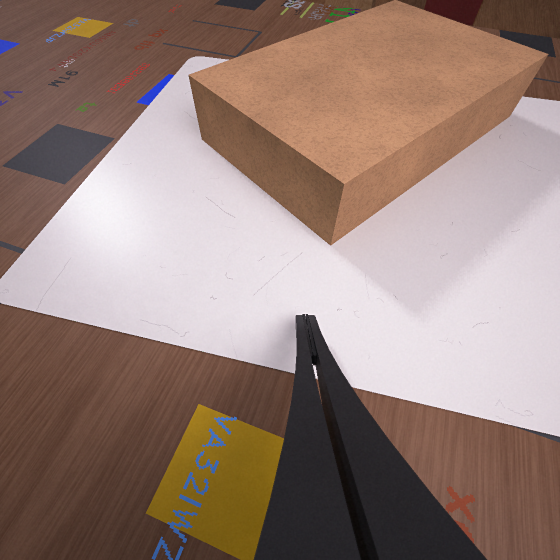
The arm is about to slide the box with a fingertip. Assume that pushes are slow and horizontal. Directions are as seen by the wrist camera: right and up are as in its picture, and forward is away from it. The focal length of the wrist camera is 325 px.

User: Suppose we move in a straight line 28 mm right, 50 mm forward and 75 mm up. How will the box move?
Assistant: It slides along with almost no turn.

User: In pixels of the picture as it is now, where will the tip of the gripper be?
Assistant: [343, 188]

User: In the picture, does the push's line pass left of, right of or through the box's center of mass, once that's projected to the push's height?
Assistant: Through it

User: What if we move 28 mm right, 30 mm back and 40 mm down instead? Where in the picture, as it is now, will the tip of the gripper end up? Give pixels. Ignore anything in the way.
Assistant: [386, 435]
